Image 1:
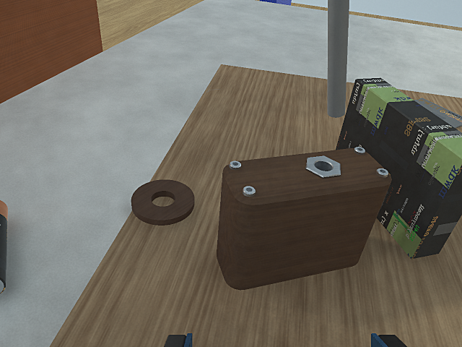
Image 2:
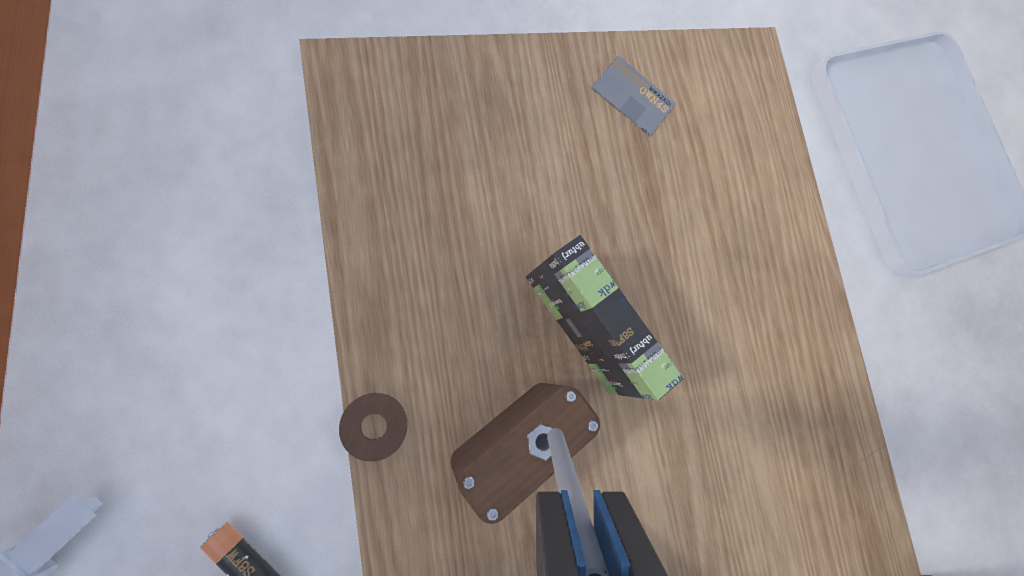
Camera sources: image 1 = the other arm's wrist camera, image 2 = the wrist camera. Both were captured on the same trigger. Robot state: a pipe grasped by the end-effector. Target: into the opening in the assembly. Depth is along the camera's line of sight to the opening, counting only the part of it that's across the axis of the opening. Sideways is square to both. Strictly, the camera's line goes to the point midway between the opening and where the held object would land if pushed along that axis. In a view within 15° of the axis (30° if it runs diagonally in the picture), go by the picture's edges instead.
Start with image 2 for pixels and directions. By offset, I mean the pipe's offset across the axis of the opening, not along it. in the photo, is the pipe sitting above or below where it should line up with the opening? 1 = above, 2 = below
1
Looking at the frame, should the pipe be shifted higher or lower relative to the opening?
Lower
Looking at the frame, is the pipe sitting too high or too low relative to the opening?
Too high
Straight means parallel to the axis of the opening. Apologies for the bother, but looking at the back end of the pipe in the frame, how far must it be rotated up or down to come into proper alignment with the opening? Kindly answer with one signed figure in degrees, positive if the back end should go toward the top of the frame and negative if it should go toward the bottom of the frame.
+14°
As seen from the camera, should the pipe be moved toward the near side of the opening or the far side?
far
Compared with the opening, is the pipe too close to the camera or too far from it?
Too close
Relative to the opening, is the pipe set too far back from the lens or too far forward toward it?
Too far forward toward the lens, 3.2 mm.
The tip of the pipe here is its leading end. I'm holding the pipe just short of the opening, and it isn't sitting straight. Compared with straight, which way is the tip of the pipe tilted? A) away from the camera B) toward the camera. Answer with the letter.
A
